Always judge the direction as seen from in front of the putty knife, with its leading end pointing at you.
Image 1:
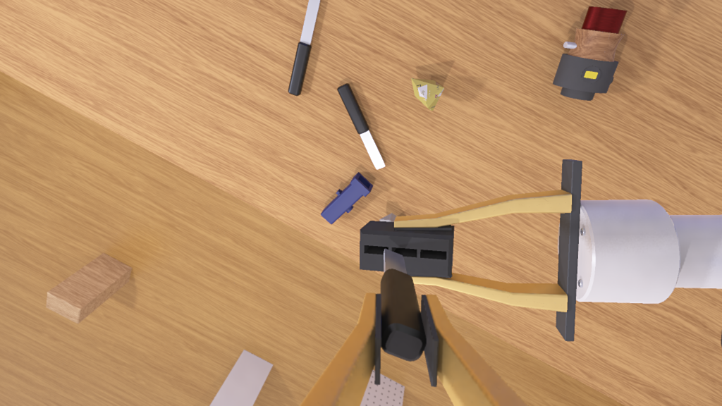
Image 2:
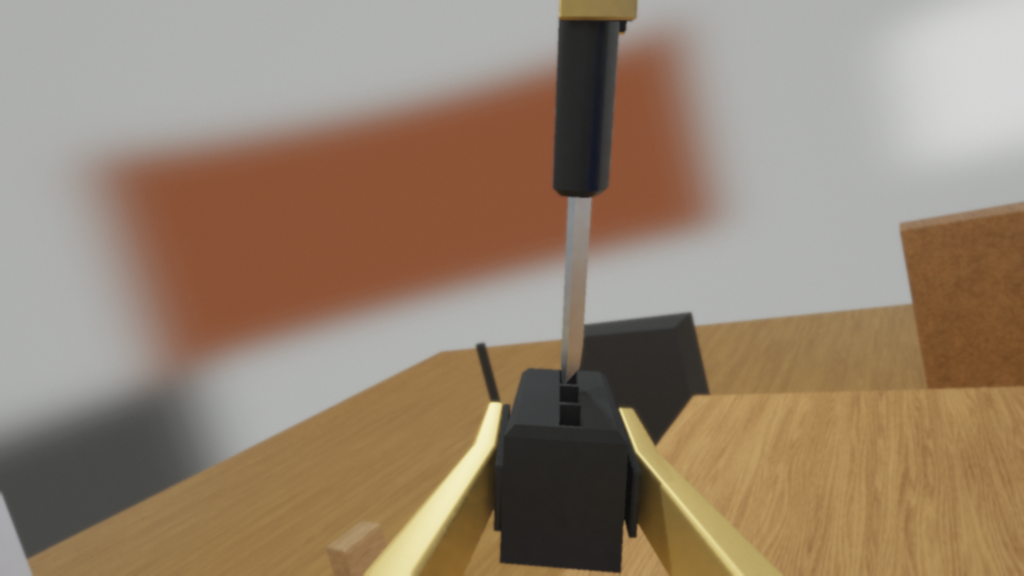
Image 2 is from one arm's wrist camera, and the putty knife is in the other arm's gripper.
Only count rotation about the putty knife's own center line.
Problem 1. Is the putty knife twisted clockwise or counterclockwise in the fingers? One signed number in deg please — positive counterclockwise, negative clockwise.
+21
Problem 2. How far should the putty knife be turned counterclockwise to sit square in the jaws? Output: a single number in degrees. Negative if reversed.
-21
